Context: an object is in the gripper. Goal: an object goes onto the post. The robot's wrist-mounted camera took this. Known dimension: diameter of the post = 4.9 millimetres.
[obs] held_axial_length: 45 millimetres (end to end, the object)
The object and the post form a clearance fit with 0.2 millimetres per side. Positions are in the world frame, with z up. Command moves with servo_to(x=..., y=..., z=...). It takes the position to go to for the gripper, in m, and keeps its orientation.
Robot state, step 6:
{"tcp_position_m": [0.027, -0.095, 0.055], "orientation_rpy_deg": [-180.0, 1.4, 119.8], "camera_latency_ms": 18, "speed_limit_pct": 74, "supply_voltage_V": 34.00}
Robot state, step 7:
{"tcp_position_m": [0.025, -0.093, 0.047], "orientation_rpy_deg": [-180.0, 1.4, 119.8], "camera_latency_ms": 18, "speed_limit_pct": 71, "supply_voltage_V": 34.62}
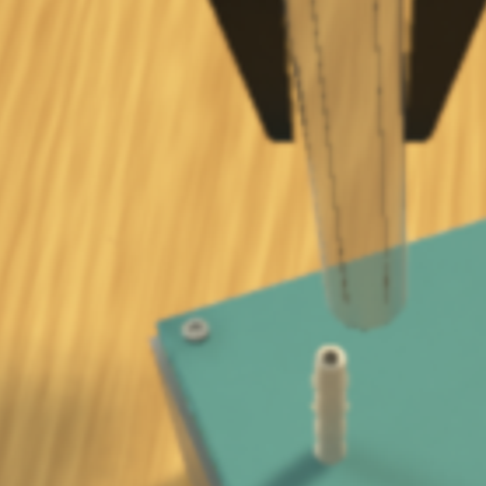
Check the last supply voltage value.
34.62 V
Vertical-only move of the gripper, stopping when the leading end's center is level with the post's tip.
servo_to(x=0.025, y=-0.093, z=0.036)
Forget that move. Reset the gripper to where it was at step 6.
servo_to(x=0.027, y=-0.095, z=0.055)
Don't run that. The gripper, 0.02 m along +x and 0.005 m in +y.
servo_to(x=0.045, y=-0.088, z=0.047)
